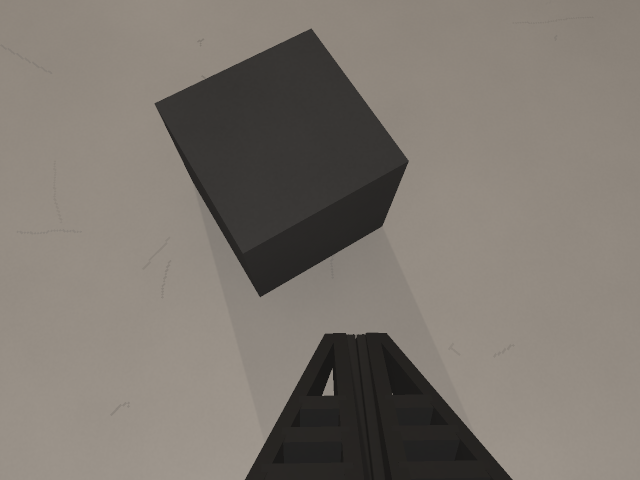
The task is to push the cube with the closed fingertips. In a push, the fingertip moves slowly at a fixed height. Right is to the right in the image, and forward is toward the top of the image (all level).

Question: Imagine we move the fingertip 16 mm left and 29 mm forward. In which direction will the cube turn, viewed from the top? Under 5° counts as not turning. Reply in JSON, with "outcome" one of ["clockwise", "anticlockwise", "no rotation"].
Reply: {"outcome": "clockwise"}
